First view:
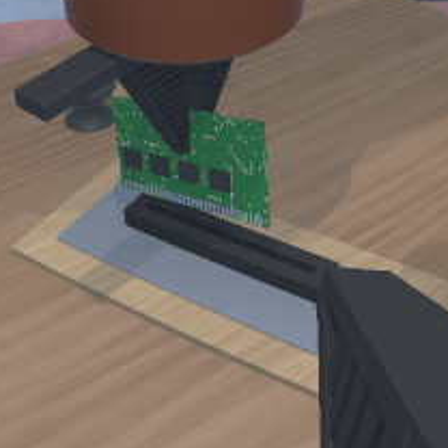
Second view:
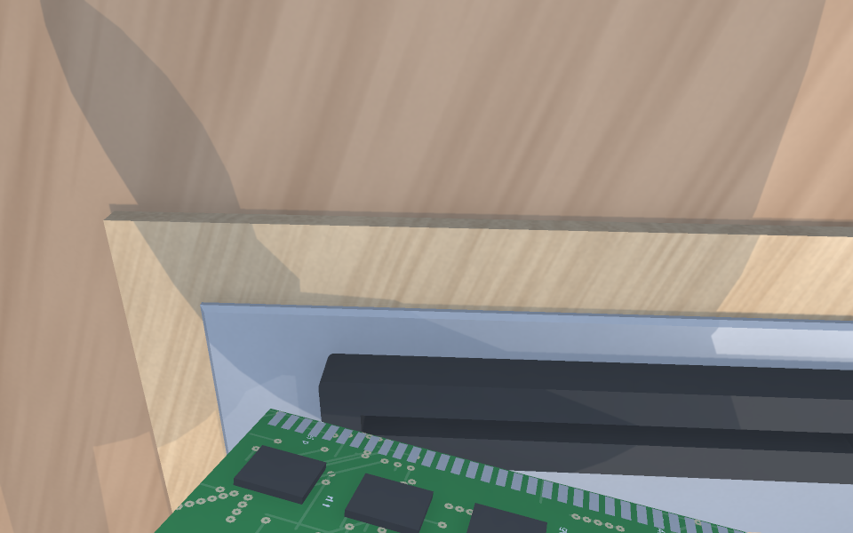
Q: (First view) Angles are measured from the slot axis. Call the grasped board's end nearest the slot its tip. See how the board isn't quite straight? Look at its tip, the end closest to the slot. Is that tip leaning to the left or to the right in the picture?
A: Right

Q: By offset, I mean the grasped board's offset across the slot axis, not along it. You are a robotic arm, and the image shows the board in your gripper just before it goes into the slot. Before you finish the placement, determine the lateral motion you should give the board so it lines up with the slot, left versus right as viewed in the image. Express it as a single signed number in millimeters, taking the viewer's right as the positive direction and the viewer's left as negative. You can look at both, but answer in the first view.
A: +12 mm

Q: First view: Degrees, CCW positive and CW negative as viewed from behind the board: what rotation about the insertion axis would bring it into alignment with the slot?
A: 7°

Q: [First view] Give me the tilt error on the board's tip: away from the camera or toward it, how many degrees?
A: Toward the camera, 14°

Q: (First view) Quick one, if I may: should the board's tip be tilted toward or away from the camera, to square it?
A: Away

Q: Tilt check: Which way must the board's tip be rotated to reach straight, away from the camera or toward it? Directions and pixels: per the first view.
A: The tip must be rotated 14° away from the camera.

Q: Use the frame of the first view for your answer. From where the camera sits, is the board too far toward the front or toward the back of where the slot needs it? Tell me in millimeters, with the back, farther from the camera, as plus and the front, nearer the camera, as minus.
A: +8 mm
